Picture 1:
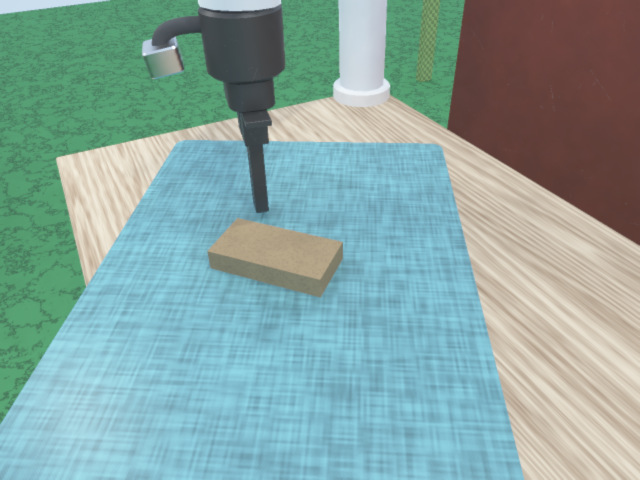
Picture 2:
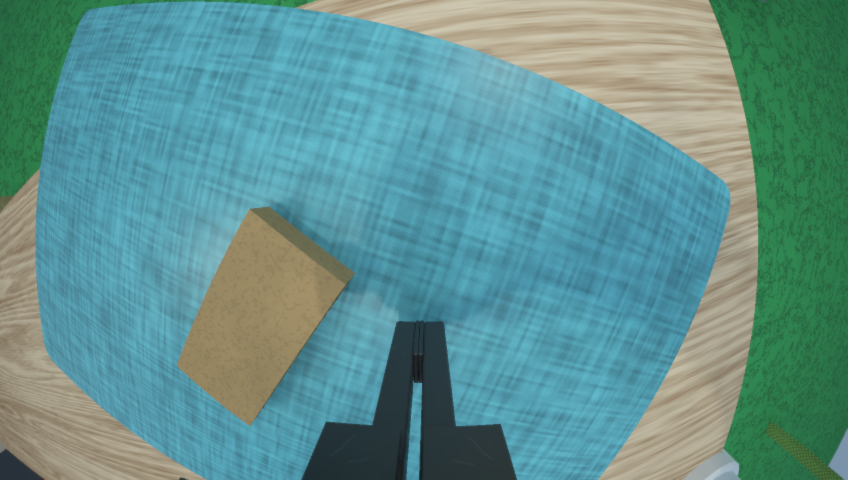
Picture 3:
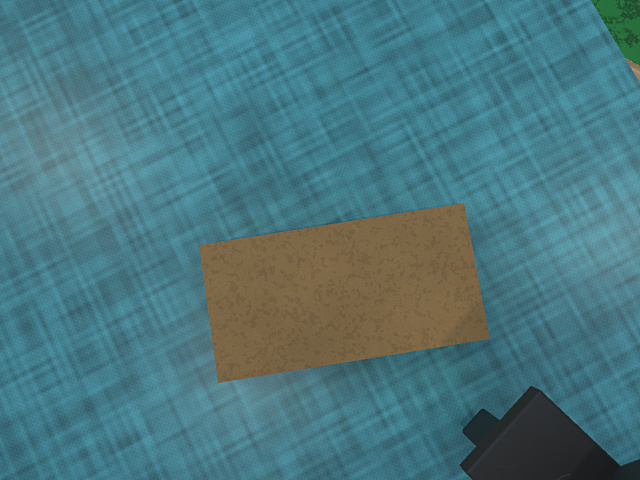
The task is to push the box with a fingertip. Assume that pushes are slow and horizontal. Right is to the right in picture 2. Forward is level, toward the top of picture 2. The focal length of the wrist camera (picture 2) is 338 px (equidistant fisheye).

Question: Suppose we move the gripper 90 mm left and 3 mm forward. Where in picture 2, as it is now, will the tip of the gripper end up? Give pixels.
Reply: (256, 320)

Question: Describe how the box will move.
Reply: It slides, and turns counterclockwise by about 20° (seen from above).
